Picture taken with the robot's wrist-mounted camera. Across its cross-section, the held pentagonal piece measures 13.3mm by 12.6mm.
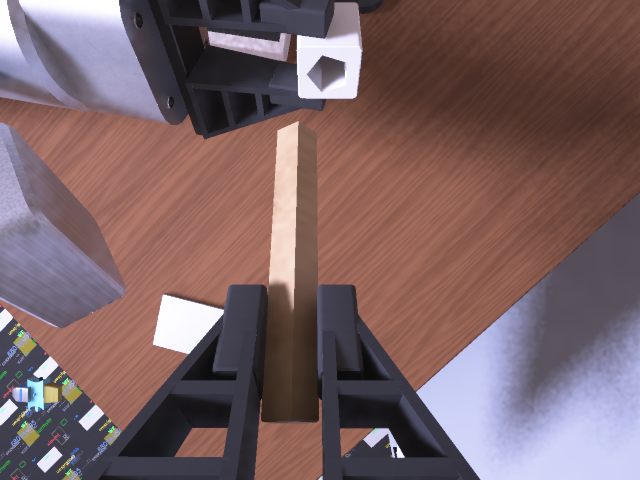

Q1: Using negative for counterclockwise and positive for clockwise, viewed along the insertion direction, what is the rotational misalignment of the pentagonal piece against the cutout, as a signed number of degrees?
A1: +24°
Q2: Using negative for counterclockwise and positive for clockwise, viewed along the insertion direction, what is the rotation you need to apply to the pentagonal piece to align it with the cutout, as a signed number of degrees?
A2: -24°
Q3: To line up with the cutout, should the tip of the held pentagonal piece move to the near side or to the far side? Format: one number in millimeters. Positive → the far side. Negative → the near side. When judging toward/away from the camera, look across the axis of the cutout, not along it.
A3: -3.8
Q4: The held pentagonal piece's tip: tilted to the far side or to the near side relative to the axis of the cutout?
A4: near side
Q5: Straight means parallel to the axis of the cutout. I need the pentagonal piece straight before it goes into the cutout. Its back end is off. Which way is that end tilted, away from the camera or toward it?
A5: Away from the camera.
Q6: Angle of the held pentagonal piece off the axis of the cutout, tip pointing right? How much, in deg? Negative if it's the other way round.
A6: 0
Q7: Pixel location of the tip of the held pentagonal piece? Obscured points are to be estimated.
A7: [297, 135]
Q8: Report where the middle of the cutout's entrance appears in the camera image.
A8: [328, 74]
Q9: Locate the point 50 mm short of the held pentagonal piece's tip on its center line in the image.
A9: [293, 268]
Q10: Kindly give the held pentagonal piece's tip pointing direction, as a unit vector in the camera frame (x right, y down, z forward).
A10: [0.00, -0.88, 0.47]
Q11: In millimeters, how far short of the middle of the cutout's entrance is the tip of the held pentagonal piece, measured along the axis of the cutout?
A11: 27.1 mm
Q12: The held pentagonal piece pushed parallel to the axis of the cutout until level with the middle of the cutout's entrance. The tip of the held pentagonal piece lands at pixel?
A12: [298, 83]
